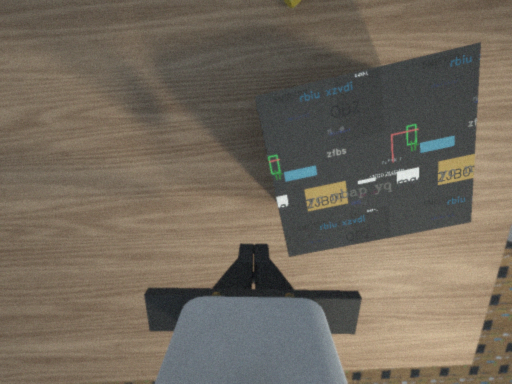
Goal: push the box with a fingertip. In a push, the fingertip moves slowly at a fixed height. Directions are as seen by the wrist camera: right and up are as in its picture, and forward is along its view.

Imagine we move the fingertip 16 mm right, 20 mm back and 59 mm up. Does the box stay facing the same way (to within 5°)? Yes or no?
No

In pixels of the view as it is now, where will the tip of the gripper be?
(280, 163)

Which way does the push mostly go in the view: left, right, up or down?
up

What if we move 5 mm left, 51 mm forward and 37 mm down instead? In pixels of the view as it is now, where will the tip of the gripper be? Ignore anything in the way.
(248, 282)

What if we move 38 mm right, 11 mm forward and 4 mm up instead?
(306, 244)

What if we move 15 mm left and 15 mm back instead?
(229, 260)

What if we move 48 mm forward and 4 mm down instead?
(254, 245)
